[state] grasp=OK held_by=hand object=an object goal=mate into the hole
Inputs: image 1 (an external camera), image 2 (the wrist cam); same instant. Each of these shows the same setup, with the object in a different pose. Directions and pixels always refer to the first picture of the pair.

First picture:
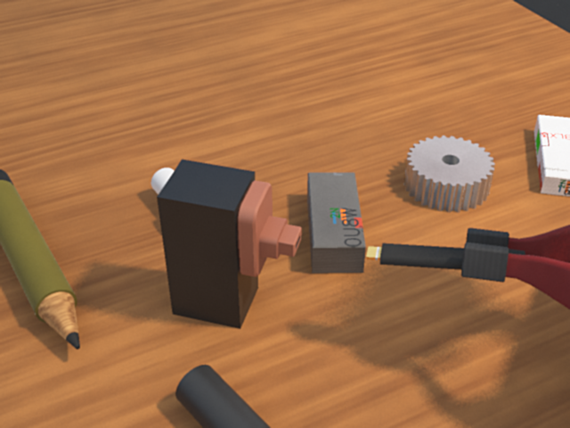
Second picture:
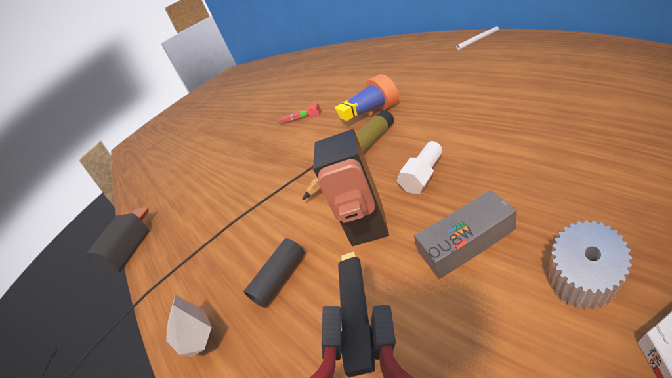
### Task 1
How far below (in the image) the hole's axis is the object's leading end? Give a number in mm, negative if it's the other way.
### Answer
-1
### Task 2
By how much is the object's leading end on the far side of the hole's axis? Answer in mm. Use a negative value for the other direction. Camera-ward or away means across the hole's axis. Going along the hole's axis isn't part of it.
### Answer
-4
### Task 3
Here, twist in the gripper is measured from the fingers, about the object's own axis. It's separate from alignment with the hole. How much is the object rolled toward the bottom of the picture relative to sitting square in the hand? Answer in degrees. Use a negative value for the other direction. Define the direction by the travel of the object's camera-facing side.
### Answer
22
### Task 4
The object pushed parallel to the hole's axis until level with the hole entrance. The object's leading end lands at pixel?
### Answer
(296, 239)
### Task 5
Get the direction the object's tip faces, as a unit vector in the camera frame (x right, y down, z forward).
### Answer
[-0.97, -0.05, 0.25]

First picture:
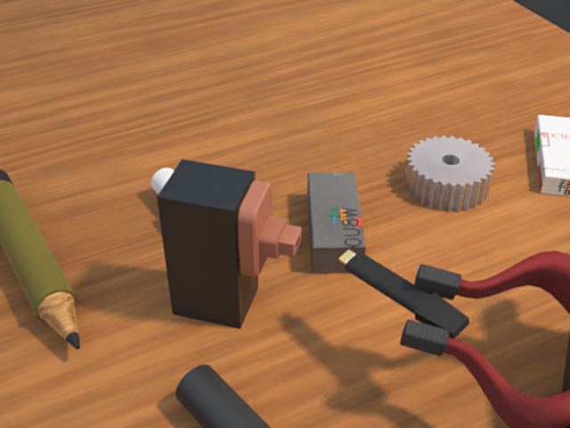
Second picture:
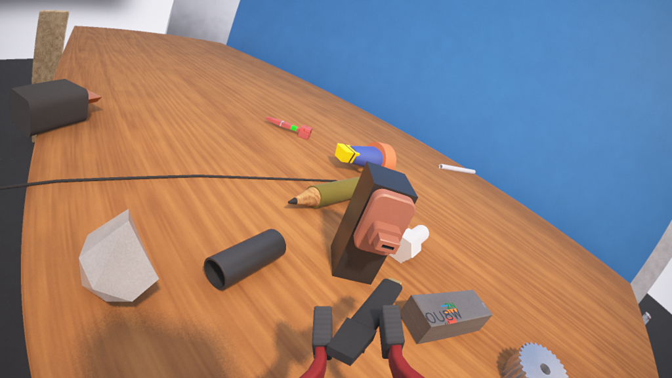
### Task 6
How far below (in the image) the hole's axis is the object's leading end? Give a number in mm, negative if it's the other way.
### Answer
2
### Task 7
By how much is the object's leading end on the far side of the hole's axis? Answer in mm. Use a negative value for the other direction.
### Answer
5
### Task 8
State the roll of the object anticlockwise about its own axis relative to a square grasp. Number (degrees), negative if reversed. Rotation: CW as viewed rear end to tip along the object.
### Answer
-14
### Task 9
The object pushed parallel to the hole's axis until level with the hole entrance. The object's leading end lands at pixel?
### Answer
(299, 246)
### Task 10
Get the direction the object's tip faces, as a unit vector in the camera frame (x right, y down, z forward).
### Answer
[-0.66, -0.41, 0.63]
